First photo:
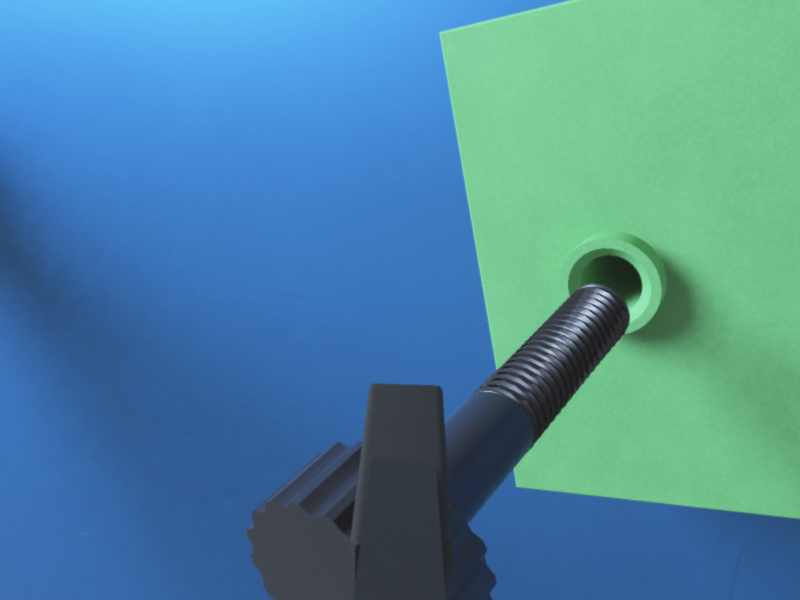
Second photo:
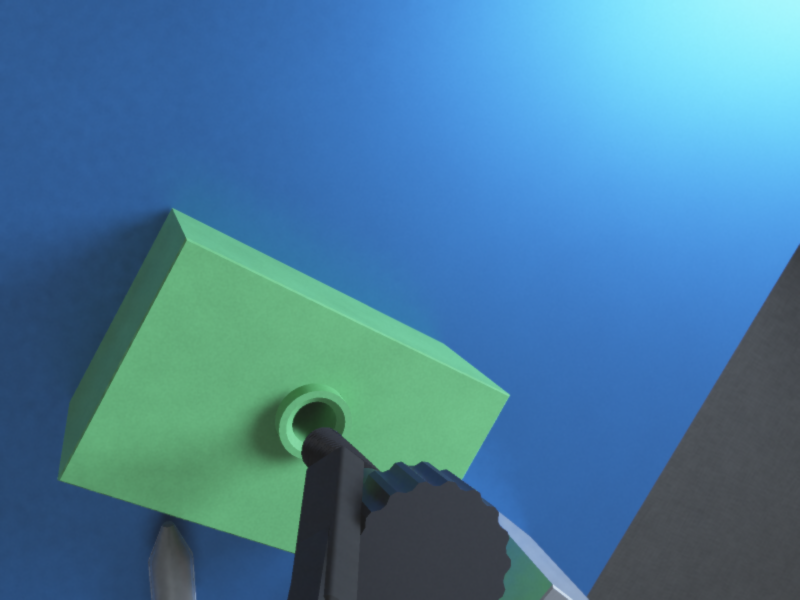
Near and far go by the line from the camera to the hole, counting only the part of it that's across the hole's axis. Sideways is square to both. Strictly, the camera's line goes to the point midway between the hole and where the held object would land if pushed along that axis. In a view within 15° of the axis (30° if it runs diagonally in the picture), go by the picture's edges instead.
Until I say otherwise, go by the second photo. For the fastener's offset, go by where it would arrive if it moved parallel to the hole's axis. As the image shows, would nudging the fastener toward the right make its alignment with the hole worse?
No

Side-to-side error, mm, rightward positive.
-1.6 mm

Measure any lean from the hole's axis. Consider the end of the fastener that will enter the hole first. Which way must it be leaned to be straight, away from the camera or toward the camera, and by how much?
Toward the camera, 11°
